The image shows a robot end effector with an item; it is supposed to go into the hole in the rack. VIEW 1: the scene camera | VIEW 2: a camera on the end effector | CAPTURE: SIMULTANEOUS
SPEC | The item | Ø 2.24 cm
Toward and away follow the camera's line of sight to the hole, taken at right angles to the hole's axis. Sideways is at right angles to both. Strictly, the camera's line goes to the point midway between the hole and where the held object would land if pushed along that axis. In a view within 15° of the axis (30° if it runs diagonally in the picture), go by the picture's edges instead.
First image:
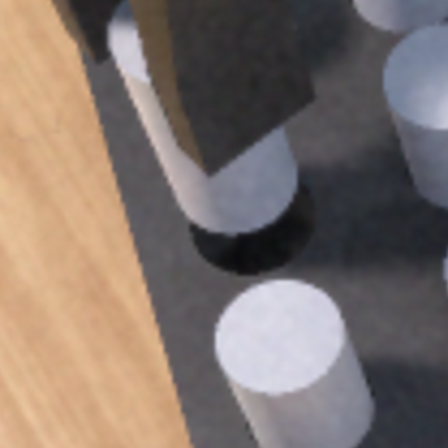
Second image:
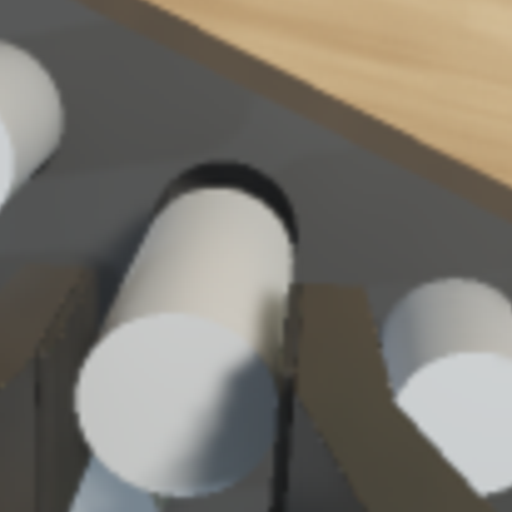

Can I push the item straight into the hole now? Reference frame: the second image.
Yes. It's lined up and straight, so push it straight in.
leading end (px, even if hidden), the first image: (237, 183)
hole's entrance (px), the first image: (253, 219)
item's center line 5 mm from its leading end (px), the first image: (232, 169)
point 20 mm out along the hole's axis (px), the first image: (230, 164)
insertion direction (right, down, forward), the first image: [0.00, 0.39, 0.92]
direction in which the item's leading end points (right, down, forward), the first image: [0.00, 0.39, 0.92]
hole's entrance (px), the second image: (223, 233)
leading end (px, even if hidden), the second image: (217, 258)
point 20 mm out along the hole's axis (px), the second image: (211, 274)
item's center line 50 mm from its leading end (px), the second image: (177, 404)
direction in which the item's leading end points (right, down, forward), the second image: [0.13, -0.37, 0.92]
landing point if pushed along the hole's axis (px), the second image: (224, 233)
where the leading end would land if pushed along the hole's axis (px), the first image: (252, 219)
